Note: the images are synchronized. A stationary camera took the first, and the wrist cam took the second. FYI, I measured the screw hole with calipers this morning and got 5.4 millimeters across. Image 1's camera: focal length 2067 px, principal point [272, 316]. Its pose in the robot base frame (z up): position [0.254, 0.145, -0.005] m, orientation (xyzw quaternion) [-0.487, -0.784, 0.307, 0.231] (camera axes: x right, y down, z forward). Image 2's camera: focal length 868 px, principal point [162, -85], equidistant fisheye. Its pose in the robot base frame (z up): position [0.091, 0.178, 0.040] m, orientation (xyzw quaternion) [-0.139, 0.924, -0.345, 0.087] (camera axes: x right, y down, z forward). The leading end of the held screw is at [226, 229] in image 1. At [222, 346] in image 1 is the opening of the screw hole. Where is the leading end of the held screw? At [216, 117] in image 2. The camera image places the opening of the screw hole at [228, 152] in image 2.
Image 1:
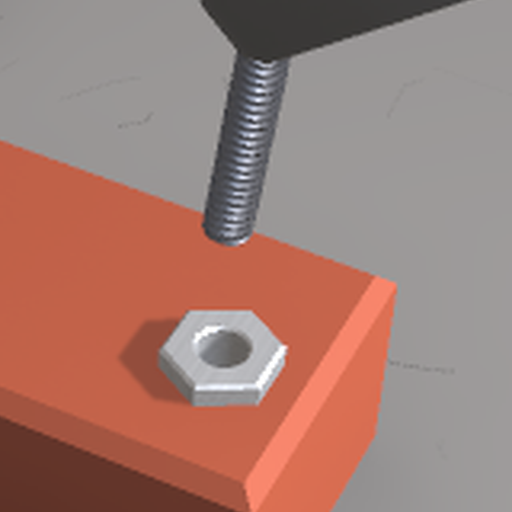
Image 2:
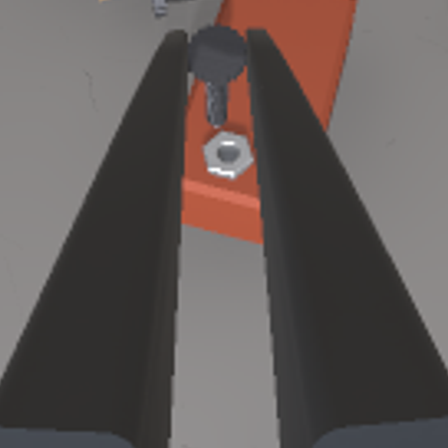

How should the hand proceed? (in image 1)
Tilt the held screw's top 6° left, pivoting on its tip. Move the held screw 2.6 mm to the far side. Then push it straight in.
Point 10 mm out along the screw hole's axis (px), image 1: [227, 276]
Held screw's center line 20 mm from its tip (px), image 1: [261, 65]
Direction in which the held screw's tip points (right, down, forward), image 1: [-0.17, 0.70, 0.70]
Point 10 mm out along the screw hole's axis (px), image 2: [228, 134]
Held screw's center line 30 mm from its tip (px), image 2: [216, 60]
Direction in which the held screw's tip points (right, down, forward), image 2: [0.05, 0.58, 0.81]
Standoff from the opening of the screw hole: 18.5 mm
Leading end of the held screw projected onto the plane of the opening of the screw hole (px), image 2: [217, 152]
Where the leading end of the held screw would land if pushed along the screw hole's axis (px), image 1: [218, 364]
